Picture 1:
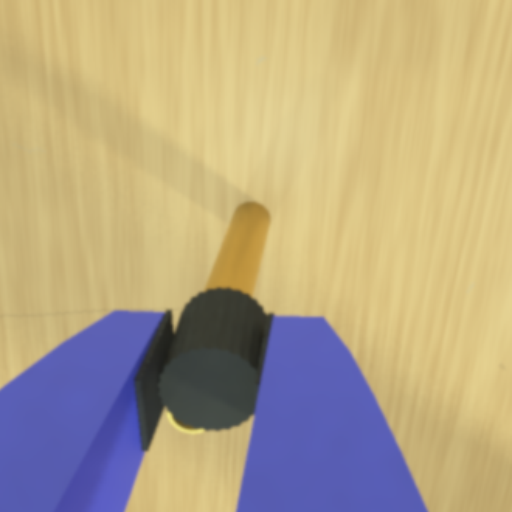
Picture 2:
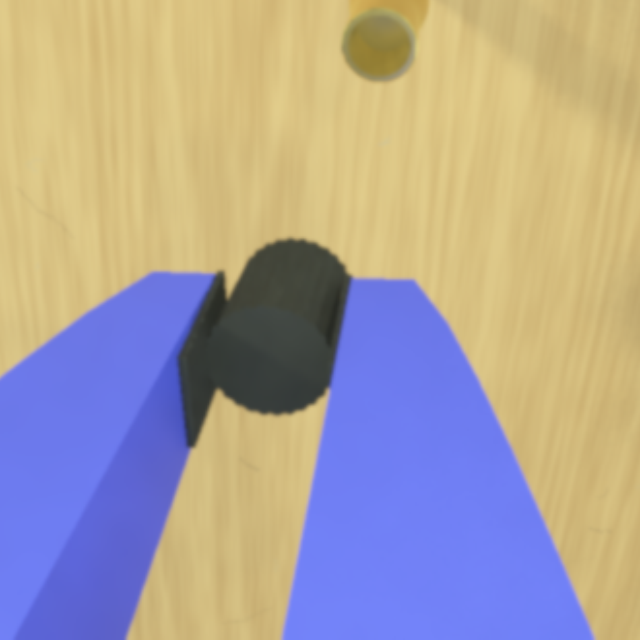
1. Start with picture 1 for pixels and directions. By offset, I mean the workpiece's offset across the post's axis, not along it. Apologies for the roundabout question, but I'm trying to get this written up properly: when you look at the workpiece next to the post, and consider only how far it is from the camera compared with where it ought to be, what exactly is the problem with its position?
It's too close to the camera

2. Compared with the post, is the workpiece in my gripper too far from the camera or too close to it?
It's too close to the camera.

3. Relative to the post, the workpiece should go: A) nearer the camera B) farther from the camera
B

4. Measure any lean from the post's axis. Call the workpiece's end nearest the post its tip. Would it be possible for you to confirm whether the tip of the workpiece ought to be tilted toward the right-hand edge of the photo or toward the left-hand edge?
It ought to be tilted toward the right-hand edge.

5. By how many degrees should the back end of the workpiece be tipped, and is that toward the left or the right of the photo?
3°, toward the left.

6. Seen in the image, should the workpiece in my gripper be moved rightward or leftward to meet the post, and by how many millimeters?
Leftward, 1 mm

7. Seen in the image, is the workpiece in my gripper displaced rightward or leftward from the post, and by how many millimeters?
Rightward, 1 mm
